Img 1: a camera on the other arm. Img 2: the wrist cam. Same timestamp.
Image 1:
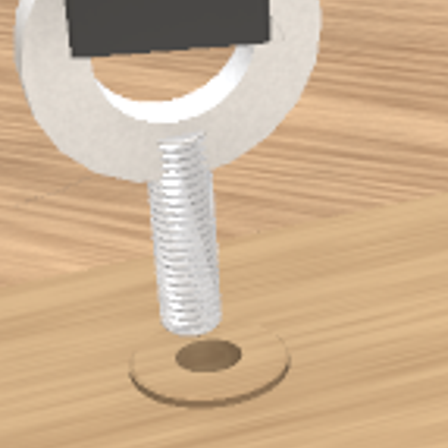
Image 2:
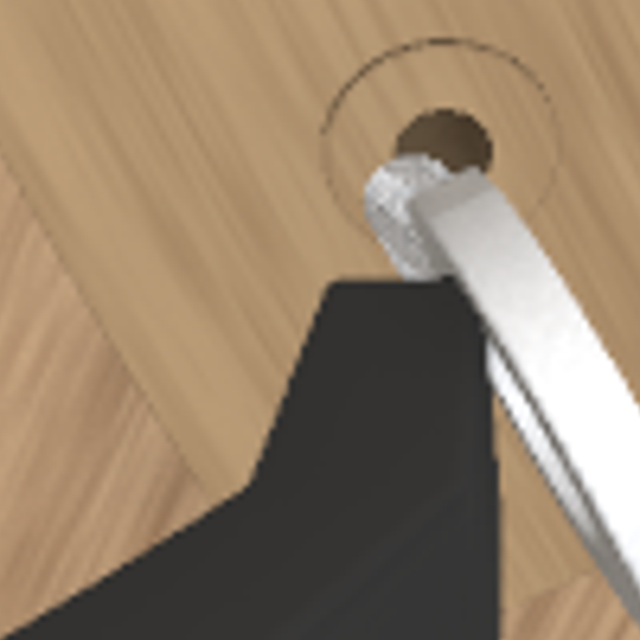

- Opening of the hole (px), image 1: (208, 355)
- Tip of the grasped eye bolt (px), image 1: (191, 318)
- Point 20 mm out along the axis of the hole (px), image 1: (196, 209)
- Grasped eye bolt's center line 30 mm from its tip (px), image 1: (174, 113)
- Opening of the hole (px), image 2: (443, 154)
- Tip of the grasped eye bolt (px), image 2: (408, 196)
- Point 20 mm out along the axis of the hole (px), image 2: (473, 255)
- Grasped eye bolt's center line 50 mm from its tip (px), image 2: (619, 486)
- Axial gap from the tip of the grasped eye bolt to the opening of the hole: 3 mm
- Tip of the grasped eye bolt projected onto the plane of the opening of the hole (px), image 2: (404, 180)
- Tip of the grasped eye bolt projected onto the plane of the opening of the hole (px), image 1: (193, 343)

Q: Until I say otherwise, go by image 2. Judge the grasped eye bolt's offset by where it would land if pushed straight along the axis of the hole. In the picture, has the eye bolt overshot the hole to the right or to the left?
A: It has overshot to the left.

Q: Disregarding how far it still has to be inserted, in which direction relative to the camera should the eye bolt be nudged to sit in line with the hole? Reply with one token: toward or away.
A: toward

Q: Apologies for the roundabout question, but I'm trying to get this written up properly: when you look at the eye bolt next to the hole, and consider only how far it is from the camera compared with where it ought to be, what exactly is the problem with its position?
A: It's too far from the camera

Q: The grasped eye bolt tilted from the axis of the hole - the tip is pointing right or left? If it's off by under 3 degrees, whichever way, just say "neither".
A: Left

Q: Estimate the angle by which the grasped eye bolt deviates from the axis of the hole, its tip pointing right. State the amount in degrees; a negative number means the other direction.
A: -9

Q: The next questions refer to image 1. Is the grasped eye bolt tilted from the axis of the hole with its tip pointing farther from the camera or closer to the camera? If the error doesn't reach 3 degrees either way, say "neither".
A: Farther
